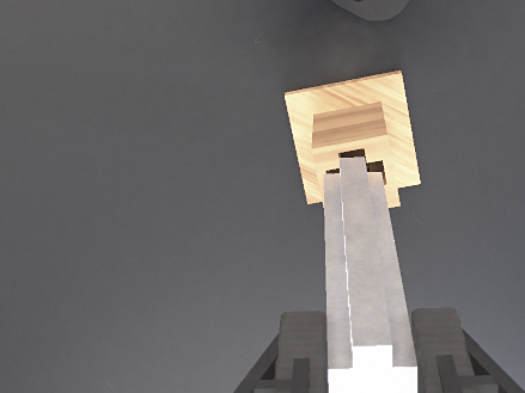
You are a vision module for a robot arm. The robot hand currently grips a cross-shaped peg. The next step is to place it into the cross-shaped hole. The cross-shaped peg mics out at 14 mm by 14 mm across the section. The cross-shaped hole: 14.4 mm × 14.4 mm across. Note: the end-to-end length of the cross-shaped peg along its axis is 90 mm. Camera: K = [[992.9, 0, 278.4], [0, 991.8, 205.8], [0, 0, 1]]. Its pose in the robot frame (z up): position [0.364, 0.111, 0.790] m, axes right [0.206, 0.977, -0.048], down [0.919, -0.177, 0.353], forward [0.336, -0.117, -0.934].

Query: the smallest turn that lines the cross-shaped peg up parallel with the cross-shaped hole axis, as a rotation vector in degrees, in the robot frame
[1, -1, 0]

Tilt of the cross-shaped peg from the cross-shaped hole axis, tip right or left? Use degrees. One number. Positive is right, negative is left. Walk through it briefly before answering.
Tip at [352, 184]
50 mm back along its center line: [361, 274]
If it were straight, that would be at [358, 270]
The difference has a component of 3.3 px right
At about 5.14 px/mm, that's 3.3 / 5.14 = 0.6 mm
Its back end leans asin(0.6 / 50) = 1° that way, so its tip points left
Answer: -1

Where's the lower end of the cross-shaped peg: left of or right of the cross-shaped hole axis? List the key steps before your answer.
Tip at [352, 184], cross-shaped hole at [356, 177]
Gap along the axis ≈ 7.5 mm
Pushed straight in, it lands at [352, 174]
Its miss has a component of 4.0 px left
Scale that way ≈ 4.03 px/mm
Offset = 4.0 / 4.03 = 1.0 mm
Answer: Left

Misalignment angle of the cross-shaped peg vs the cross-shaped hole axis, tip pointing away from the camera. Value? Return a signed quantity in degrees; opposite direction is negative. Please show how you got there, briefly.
If it were straight, the cross-shaped peg would be seen about 19° from end-on
It's seen about 21° from end-on
Its back end leans 21 - 19 = 2° away from the camera, so its tip points toward the camera
Answer: -2

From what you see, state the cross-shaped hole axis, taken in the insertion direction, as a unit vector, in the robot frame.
[0.00, 0.00, -1.00]

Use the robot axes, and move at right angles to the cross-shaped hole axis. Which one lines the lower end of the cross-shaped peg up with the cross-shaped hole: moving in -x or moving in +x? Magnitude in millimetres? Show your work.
Move right ≈ 1.0 mm, along [0.11, 0.99, 0.00]
Move away from the camera ≈ 0.8 mm, along [0.99, -0.11, 0.00]
x: 1.0 × 0.11 + 0.8 × 0.99 = 0.9 mm
Answer: 0.9 mm +x

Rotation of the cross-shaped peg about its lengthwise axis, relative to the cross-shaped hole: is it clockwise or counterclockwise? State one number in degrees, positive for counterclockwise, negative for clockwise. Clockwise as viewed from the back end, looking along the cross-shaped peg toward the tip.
-9

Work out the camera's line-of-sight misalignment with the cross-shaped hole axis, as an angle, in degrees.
19

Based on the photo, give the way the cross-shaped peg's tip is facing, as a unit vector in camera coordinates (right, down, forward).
[0.03, -0.37, 0.93]

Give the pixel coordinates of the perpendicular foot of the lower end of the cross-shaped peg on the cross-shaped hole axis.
[357, 187]
